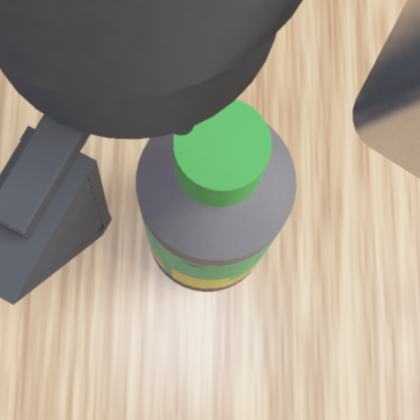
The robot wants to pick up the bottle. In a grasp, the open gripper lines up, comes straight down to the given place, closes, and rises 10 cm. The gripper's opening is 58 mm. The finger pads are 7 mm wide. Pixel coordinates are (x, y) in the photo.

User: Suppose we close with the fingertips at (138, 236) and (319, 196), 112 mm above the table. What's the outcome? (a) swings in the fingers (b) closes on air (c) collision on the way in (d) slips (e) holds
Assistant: d
